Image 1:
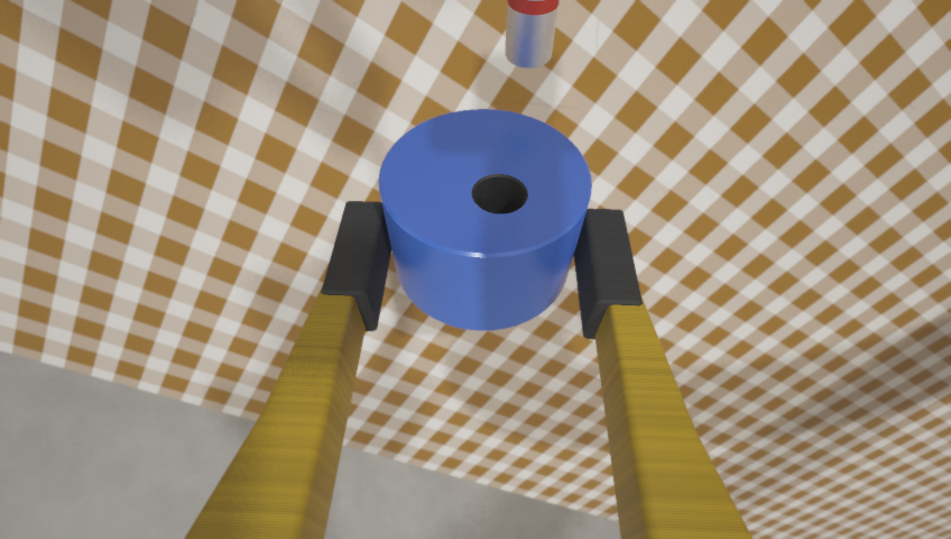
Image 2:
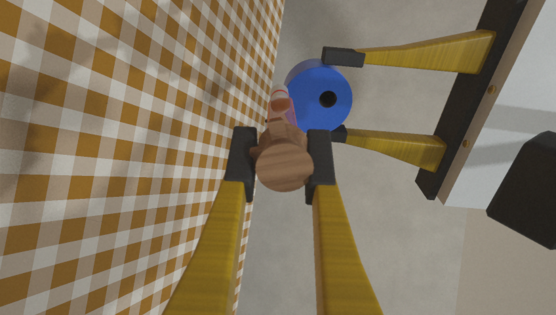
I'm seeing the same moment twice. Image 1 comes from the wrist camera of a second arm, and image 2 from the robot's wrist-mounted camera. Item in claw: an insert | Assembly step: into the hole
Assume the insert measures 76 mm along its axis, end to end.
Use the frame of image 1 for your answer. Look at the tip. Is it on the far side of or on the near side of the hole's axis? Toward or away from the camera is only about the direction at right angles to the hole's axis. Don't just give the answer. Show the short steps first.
Image 1: tip at (528, 55), hole at (499, 193)
Image 2: tip at (279, 92), hole at (327, 99)
Let g be the gap along the axis, d the offset away from image 1's camera, and s the offset to the right in image 1
s ≈ 3.0 mm
In image 1 it looks 28.1 mm out along the axis: 0.71 g + 0.7 d - 0.02 s = 28.1
In image 2 it looks -14.0 mm out along the axis: 0.34 g - 0.53 d - 0.77 s = -14.0
Solving: g = 11.0 mm, d = 29.1 mm
=> far side
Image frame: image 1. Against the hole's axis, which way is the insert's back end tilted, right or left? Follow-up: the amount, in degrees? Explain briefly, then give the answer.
Tip at (528, 55)
10 mm back along its center line: (532, 4)
If it were straight, that would be at (533, 3)
The difference has a component of 0.5 px left
At about 5.38 px/mm, that's 0.5 / 5.38 = 0.1 mm
Its back end leans asin(0.1 / 10) = 1° that way, so its tip points right
=> left, 1 degree
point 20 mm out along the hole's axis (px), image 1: (506, 98)
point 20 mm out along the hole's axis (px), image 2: (332, 111)
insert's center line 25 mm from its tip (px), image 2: (280, 109)
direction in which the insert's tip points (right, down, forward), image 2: [-0.02, -0.51, 0.86]
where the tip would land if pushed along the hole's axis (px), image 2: (280, 86)
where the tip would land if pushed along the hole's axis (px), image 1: (522, 102)
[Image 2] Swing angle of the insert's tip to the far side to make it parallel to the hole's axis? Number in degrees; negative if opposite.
1
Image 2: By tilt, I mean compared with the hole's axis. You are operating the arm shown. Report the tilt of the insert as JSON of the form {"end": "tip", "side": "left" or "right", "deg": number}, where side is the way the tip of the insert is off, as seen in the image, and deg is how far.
{"end": "tip", "side": "left", "deg": 2}
